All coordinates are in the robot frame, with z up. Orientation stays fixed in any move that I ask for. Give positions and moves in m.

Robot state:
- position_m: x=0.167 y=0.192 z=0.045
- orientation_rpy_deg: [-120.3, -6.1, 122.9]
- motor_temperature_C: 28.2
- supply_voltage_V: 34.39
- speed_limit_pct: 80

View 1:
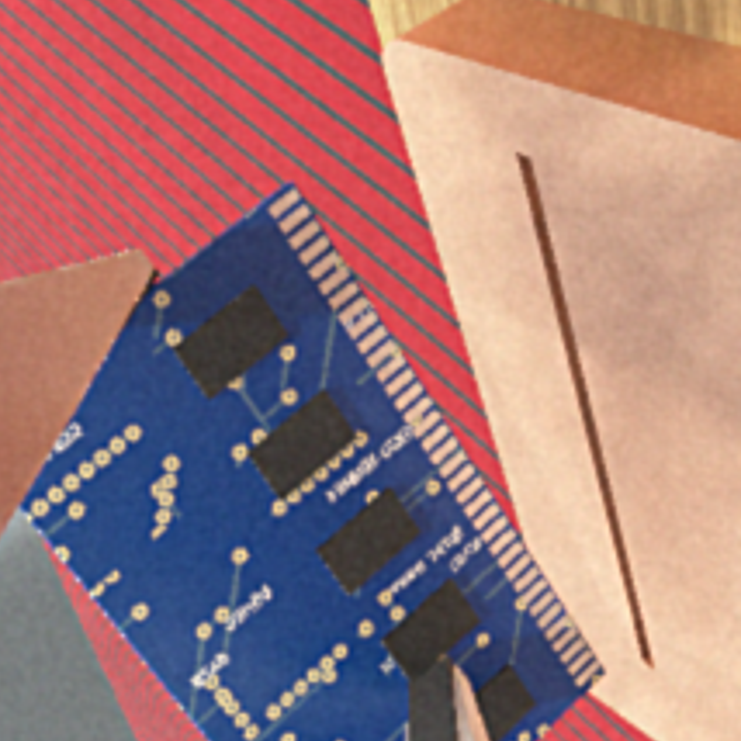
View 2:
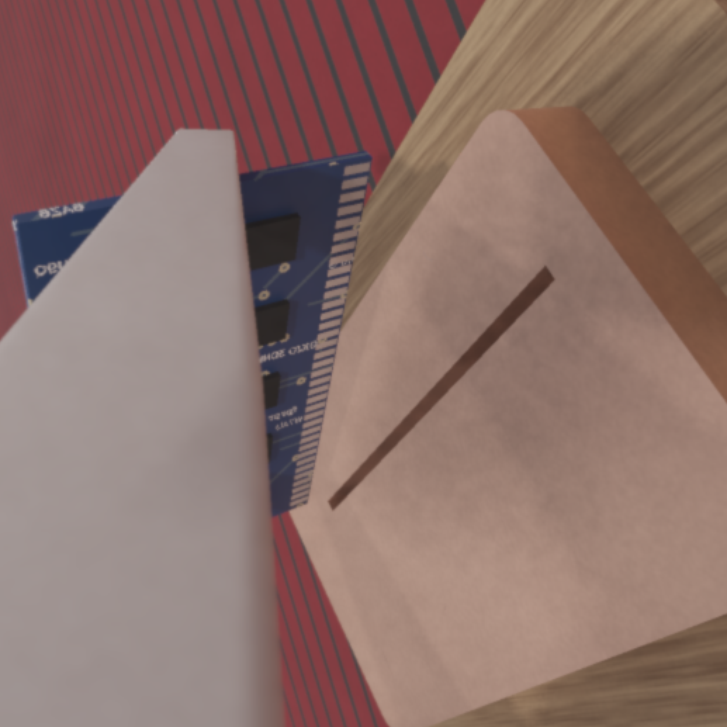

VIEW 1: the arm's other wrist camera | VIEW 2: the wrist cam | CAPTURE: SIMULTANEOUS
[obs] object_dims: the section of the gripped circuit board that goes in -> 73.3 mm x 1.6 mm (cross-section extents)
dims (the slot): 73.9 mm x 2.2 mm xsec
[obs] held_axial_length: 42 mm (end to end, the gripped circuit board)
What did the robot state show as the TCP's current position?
x=0.167 y=0.192 z=0.045
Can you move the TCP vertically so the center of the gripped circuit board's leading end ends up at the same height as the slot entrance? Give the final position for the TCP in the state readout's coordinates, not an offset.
x=0.167 y=0.192 z=0.036
